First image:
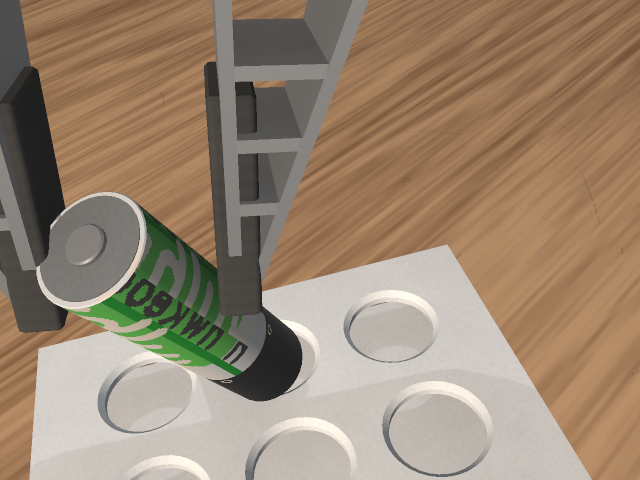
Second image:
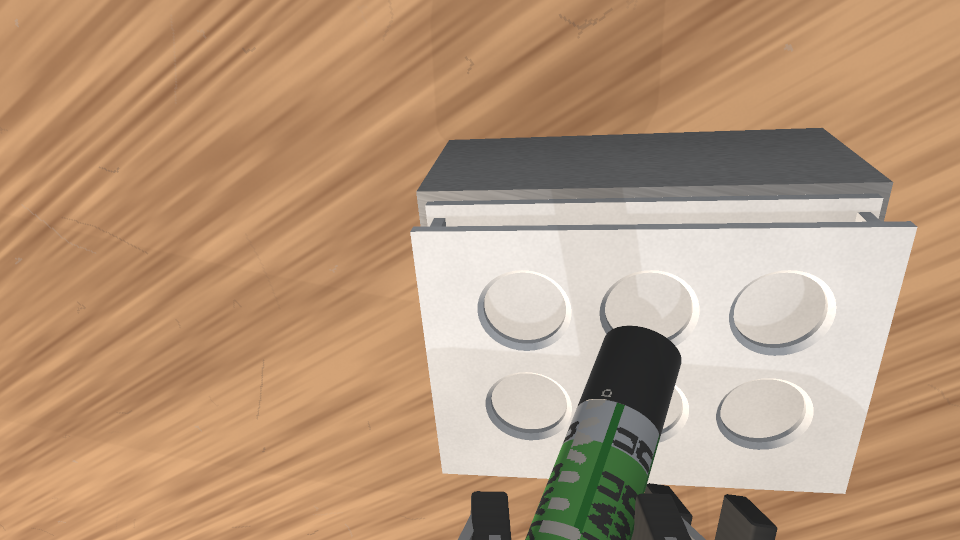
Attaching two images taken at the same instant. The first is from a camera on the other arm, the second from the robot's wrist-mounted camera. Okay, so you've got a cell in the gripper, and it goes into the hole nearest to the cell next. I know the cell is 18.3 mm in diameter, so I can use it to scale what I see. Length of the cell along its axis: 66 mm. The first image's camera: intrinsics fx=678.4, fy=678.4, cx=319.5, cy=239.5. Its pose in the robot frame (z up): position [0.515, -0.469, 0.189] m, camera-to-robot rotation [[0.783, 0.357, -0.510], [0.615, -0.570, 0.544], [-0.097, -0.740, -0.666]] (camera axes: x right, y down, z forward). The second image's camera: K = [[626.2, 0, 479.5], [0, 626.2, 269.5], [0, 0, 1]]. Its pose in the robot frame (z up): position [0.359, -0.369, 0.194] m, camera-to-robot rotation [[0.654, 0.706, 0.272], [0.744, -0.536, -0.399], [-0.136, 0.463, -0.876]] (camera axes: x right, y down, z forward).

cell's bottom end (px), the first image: [264, 360]
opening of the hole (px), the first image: [271, 356]
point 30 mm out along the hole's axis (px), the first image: [251, 266]
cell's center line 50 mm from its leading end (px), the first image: [145, 283]
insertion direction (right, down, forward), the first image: [0.10, 0.74, 0.67]
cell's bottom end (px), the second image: [642, 351]
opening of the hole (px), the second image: [648, 313]
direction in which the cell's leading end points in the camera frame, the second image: [0.41, -0.68, 0.60]
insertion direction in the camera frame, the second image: [0.14, -0.46, 0.88]
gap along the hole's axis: 7 mm
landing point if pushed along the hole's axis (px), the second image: [639, 335]
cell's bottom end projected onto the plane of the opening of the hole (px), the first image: [269, 378]
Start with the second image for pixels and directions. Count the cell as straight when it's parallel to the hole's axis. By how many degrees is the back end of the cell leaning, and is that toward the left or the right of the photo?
21.5°, toward the left.
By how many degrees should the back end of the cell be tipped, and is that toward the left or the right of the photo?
21.5°, toward the right.
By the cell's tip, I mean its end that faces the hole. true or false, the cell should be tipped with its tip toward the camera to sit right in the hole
false
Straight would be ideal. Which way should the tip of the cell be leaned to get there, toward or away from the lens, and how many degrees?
Away from the lens, 14.5°
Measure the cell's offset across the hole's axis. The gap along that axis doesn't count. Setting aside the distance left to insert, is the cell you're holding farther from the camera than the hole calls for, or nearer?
Farther
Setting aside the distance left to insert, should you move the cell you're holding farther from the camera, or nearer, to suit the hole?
Nearer
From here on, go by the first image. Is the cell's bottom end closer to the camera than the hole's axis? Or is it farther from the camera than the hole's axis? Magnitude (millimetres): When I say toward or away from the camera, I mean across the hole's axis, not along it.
closer, 6 mm
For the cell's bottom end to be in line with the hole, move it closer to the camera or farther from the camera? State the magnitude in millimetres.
farther, 6 mm
